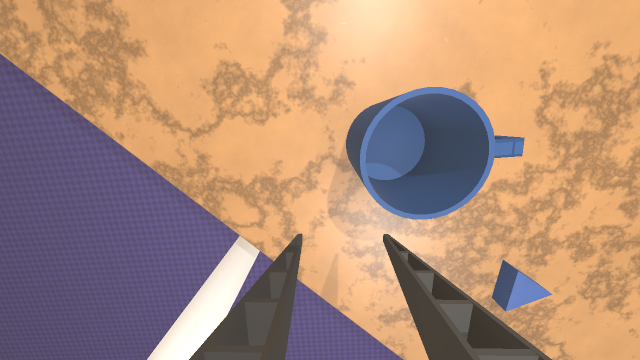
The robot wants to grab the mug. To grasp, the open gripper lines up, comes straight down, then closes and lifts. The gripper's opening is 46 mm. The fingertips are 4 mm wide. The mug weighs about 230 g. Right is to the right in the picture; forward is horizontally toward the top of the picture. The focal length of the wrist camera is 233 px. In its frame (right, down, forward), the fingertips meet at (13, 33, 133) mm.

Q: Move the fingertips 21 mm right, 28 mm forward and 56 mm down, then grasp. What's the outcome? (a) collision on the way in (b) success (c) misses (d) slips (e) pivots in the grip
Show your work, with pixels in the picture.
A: Open fingertips: (335, 170) and (394, 170)
Their height above the table: 57 mm
Way in: clear.
The fingers overlap it by 38 mm from their tips.
Width at the pads: 9 mm
Once gripped, the pads press on it about 5° from head-on.
Weight: about 230 g
Center of mass: (406, 147), 44 mm horizontally from the middle of where it's gripped
The pads can hold that.
Answer: b

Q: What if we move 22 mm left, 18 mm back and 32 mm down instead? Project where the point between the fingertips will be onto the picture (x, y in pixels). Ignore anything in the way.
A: (307, 238)

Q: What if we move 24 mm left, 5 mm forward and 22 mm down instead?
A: (303, 214)

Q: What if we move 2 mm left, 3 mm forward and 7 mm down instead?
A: (338, 226)

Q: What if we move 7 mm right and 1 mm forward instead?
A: (355, 236)
